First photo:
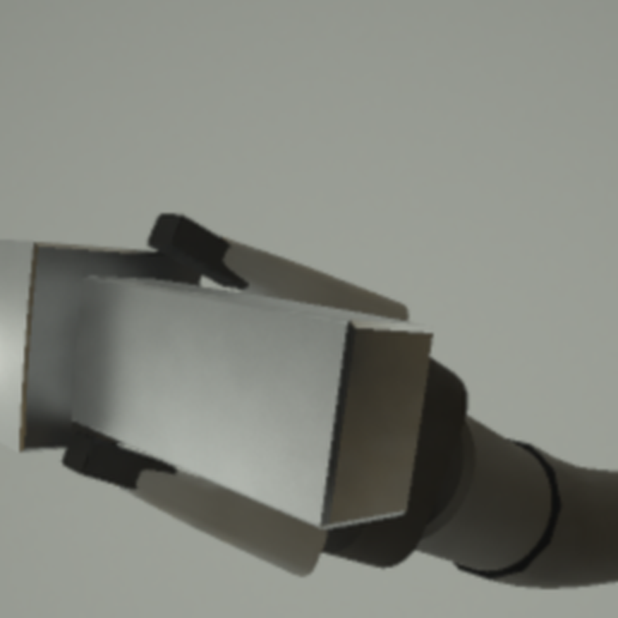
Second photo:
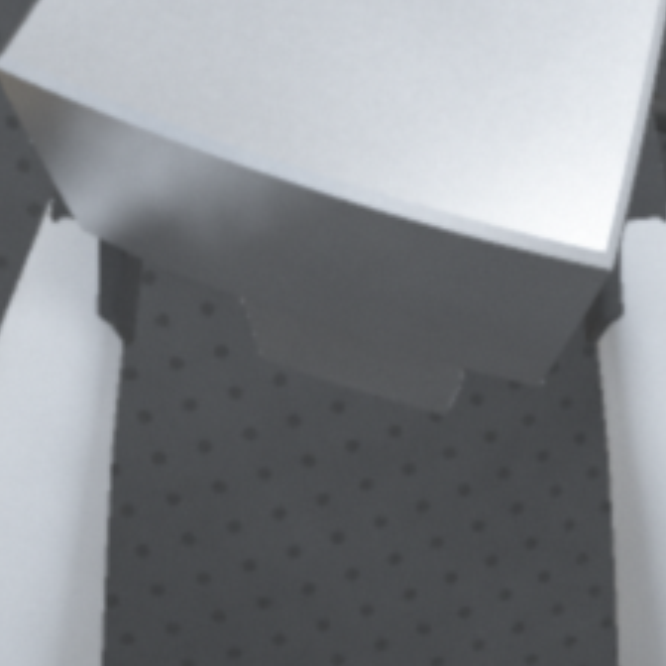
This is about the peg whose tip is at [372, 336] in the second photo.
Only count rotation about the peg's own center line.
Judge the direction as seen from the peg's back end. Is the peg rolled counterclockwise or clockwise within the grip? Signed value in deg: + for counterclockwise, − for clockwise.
-19

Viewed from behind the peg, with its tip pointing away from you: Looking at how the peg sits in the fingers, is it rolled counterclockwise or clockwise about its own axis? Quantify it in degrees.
19° clockwise

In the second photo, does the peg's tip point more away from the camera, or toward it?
away
